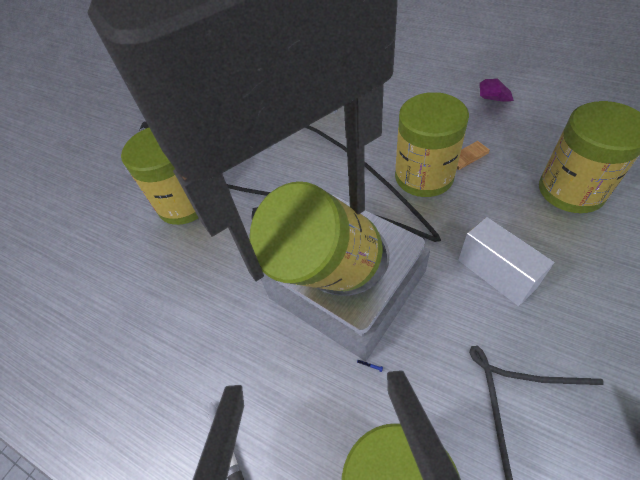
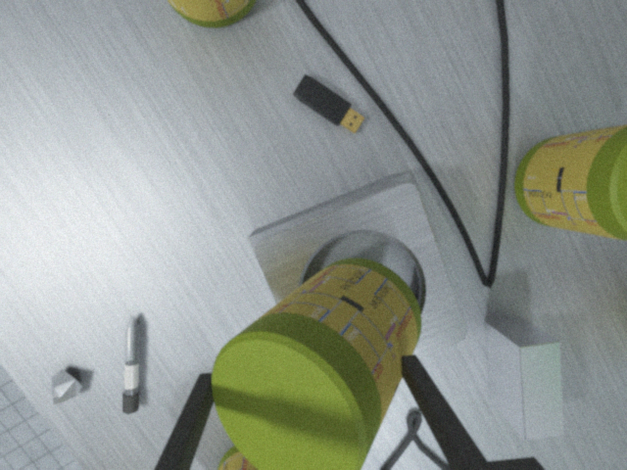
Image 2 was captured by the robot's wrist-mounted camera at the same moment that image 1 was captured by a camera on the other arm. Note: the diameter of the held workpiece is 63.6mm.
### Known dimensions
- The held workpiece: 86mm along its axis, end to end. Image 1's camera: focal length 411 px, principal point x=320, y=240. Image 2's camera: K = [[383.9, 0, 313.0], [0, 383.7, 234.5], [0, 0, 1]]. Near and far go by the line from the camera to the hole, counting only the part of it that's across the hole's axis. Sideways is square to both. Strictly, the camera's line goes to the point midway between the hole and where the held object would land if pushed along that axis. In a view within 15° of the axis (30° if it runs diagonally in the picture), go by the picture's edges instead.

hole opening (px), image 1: x=344, y=255
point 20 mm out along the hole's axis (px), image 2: x=369, y=305
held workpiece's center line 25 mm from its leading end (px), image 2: x=345, y=334
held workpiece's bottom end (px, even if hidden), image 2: x=363, y=312
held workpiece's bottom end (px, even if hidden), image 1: x=344, y=251
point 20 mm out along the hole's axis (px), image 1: x=342, y=241
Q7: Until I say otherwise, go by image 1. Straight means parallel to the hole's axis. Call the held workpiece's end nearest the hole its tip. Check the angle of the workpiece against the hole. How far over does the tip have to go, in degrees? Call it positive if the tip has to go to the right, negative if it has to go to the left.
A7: -22°
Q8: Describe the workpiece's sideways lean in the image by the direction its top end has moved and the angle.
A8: Left, 22°
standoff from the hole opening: 15.3 mm
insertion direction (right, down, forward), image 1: [0.10, 0.57, 0.81]
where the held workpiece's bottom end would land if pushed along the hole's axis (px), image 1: x=345, y=261
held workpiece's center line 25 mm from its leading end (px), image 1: x=331, y=246
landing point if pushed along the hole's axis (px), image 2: x=358, y=303
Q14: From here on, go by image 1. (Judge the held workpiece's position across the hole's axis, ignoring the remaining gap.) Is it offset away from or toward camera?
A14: Toward
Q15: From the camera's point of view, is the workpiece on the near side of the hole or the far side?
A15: The near side.
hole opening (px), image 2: x=362, y=293
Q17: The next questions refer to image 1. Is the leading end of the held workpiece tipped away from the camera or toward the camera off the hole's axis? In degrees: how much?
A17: away, 22°
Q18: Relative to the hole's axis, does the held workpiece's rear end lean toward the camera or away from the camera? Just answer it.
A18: toward
